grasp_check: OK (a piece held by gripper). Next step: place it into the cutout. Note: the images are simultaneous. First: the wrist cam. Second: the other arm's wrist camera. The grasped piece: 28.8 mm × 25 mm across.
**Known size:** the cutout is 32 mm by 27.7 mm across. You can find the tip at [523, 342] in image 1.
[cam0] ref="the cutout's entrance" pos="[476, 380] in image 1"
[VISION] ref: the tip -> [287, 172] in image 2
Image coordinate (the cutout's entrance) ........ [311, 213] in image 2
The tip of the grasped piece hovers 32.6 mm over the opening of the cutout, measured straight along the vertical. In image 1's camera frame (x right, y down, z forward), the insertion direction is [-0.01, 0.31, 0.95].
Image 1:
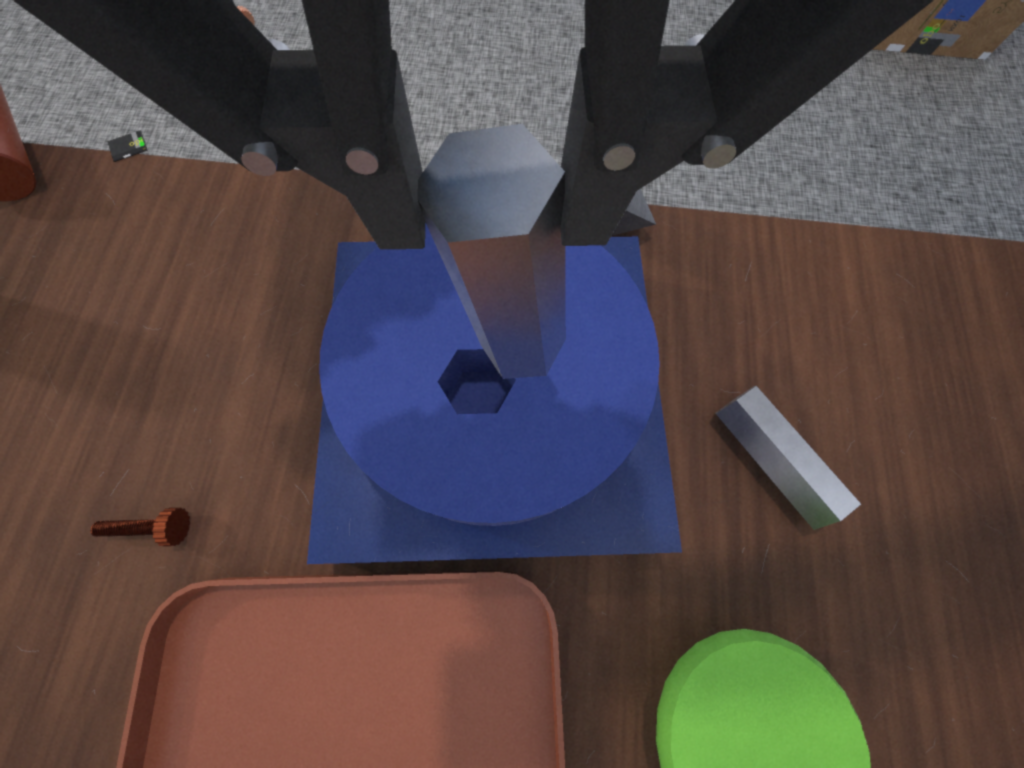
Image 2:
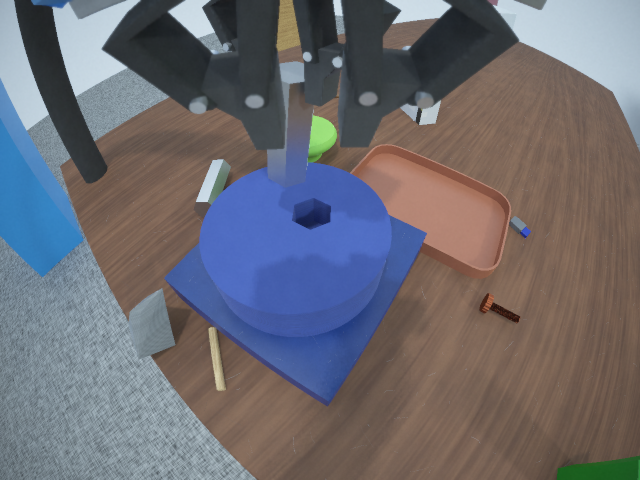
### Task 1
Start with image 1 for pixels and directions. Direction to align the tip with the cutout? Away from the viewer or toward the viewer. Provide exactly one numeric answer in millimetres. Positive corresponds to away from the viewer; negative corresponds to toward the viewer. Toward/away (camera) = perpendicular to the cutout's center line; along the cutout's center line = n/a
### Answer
-2.1
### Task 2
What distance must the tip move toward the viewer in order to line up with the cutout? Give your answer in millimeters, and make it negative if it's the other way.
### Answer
+2.1
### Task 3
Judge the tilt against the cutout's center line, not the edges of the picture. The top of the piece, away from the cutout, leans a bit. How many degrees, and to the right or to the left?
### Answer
8° to the left
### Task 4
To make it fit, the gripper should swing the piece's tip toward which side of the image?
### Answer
Left
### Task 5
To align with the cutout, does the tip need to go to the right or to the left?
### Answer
Left
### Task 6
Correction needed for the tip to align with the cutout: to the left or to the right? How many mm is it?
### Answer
Left, 17.3 mm
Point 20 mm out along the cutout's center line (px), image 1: [474, 362]
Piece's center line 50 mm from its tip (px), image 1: [503, 257]
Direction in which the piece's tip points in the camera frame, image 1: [0.13, 0.30, 0.95]
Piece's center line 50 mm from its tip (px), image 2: [291, 110]
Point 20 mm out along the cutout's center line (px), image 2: [311, 193]
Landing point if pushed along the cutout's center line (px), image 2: [291, 205]
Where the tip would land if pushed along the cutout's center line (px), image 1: [519, 375]
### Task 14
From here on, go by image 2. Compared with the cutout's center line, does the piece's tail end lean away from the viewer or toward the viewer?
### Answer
Toward
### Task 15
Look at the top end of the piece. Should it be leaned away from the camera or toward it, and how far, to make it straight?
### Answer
Away from the camera, 5 degrees
